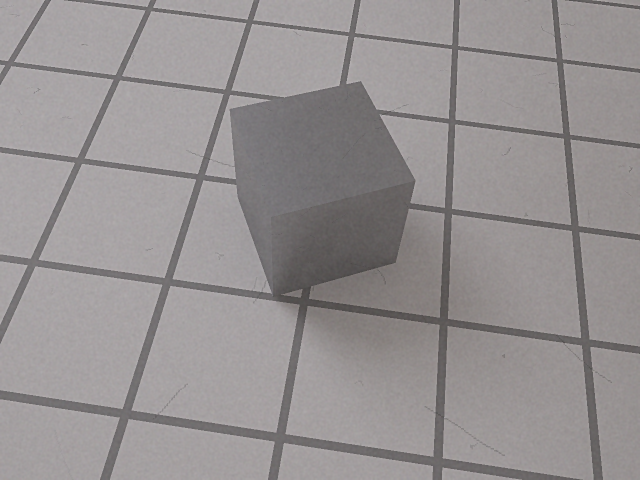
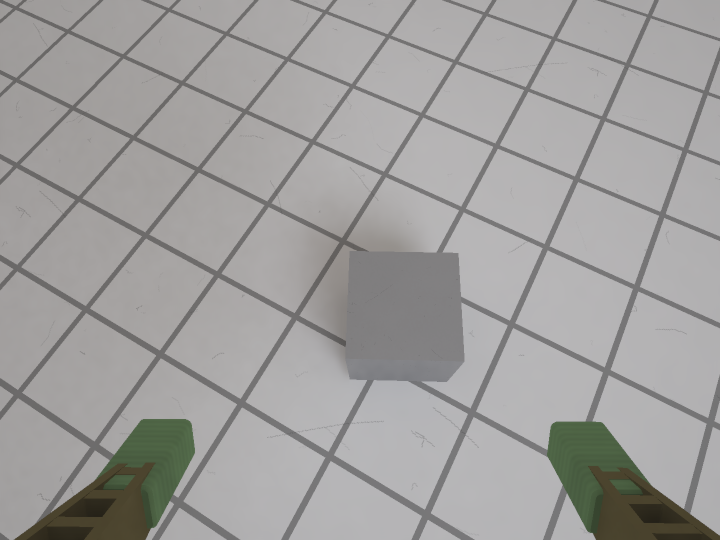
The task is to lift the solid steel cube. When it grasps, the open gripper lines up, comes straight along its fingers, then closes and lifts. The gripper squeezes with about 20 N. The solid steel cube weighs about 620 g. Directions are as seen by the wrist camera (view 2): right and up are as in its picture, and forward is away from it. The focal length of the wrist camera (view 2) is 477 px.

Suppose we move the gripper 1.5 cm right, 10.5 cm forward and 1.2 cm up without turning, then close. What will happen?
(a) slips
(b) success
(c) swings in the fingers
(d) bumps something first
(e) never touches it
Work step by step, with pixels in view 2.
Open fingertips: (318, 320) and (484, 320)
Their height above the table: 2.3 cm
Way in: clear.
The fingers overlap it by 2.8 cm from their tips.
Width at the pads: 4.2 cm
Once gripped, the pads press on it head-on.
Weight: about 620 g
Center of mass: (400, 320)
The pads can hold that.
Answer: b

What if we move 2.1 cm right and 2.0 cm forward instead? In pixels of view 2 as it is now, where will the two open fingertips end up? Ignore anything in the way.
(310, 407) and (603, 409)

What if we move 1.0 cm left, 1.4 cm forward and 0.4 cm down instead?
(170, 433) and (476, 435)

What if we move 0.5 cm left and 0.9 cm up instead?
(167, 393) and (521, 395)

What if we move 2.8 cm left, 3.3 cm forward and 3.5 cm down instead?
(130, 525) and (390, 528)

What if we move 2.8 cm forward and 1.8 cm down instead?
(232, 467) and (504, 469)

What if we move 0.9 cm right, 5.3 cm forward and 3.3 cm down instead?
(283, 485) and (510, 487)

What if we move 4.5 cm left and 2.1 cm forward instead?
(37, 405) and (323, 407)
